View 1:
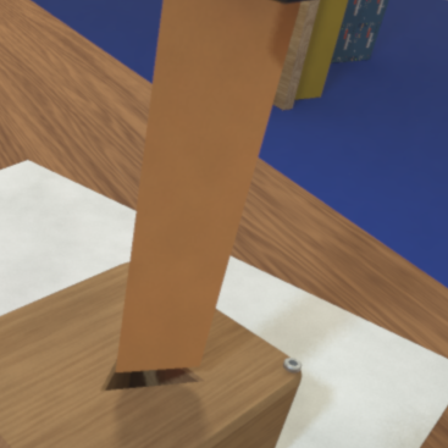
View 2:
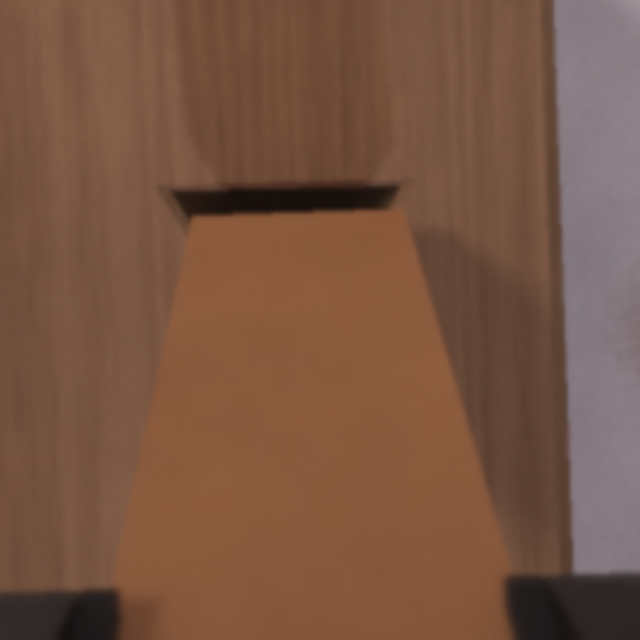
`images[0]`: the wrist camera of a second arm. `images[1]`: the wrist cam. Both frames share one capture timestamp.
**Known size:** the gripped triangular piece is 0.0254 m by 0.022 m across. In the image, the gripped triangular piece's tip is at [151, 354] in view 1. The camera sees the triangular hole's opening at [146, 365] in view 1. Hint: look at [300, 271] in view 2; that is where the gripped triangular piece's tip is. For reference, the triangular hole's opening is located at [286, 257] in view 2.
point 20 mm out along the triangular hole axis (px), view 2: [276, 306]
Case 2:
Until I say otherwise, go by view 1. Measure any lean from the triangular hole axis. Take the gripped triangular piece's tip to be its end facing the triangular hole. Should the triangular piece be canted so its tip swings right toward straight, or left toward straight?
Right
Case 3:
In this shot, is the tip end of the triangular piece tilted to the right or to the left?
It's tilted to the left.
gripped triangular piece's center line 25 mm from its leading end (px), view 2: [302, 339]
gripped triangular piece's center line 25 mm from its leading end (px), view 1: [164, 288]
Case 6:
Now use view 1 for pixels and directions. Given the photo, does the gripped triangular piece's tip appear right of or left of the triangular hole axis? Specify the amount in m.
0.0013 m right
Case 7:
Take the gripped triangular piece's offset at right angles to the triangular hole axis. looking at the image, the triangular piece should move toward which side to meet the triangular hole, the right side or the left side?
the left side
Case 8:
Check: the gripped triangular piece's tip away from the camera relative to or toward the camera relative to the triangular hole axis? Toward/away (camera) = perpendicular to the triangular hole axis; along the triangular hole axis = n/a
toward
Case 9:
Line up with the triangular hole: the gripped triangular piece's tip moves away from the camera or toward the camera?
away
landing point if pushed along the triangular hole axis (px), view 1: [150, 368]
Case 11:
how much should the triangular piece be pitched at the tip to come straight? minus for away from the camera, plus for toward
+2°
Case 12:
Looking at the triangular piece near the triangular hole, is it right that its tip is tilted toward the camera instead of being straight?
No
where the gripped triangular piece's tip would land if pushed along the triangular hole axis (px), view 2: [302, 258]
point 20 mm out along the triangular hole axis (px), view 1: [152, 313]
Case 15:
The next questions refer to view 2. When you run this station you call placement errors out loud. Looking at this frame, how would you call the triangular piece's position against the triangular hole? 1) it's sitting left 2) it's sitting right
2
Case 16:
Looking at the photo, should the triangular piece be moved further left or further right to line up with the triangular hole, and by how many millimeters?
Further left, 1.9 mm
